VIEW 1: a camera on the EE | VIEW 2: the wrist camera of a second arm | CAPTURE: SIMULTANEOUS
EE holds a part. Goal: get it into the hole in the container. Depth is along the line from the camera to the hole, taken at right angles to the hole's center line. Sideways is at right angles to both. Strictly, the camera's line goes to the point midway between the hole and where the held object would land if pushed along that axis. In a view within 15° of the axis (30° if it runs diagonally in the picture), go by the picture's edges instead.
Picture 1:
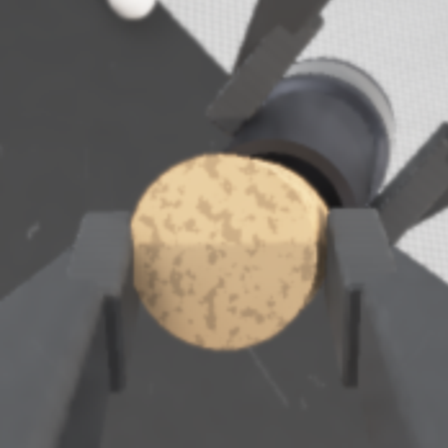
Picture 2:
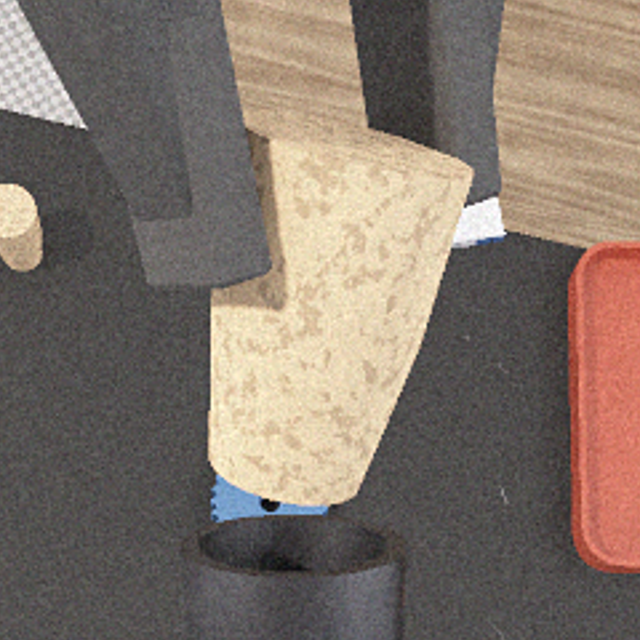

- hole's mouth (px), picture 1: [275, 220]
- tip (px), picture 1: [277, 235]
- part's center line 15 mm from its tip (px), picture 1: [250, 243]
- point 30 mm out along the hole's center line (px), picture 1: [229, 307]
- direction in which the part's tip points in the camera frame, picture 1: [0.21, -0.10, 0.97]
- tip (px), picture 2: [284, 469]
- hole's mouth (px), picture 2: [293, 543]
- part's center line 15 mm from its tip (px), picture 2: [318, 313]
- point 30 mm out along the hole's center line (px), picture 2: [293, 213]
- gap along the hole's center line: 7.6 mm
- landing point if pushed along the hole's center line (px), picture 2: [285, 547]
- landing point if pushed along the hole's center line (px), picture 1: [286, 216]
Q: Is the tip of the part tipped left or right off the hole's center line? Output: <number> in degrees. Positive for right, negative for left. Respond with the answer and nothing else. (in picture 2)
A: -11
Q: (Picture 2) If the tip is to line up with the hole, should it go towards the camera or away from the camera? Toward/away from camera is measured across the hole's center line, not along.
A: away
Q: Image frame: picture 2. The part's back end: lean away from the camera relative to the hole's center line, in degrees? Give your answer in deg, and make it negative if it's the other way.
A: -11
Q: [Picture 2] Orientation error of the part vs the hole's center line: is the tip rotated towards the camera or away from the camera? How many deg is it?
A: 11° away
